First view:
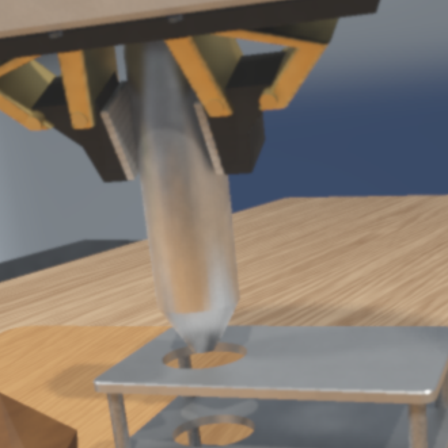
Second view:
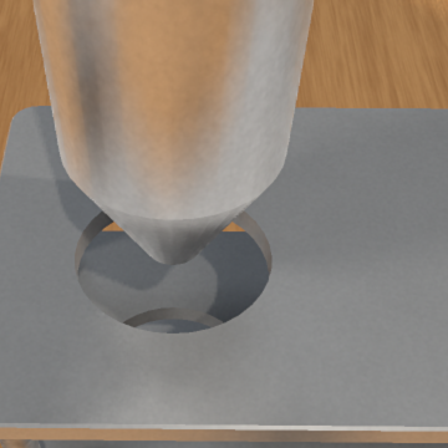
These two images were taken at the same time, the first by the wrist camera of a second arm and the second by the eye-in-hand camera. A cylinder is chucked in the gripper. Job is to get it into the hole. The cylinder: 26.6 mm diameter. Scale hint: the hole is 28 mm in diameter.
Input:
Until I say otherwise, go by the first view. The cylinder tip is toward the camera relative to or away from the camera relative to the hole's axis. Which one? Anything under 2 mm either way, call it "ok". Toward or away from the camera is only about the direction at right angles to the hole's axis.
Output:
ok
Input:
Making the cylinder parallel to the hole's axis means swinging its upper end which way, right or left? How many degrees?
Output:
0.1 degrees left
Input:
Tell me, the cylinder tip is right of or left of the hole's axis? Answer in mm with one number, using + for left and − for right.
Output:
0
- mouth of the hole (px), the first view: (204, 355)
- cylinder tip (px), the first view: (204, 349)
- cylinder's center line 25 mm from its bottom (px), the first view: (195, 274)
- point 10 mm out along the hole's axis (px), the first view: (201, 325)
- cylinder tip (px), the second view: (173, 244)
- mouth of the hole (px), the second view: (173, 255)
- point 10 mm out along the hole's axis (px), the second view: (173, 197)
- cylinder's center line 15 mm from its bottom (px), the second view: (173, 147)
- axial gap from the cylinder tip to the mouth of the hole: 2 mm
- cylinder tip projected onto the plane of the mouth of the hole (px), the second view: (173, 254)
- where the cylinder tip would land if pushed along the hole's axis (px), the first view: (204, 355)
